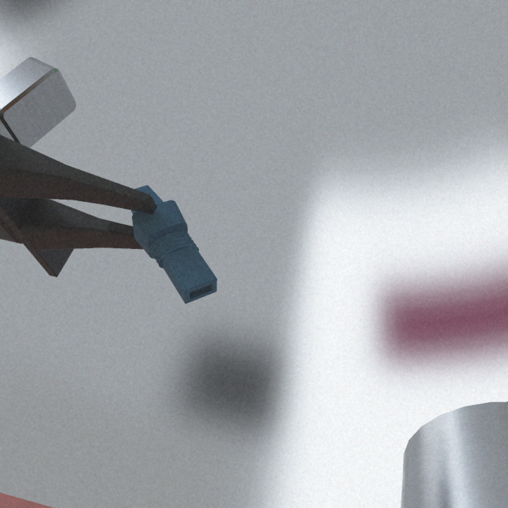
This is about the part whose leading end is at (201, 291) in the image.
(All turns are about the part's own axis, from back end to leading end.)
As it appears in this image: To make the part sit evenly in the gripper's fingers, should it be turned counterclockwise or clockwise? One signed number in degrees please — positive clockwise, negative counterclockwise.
-15

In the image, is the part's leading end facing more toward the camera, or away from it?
Toward
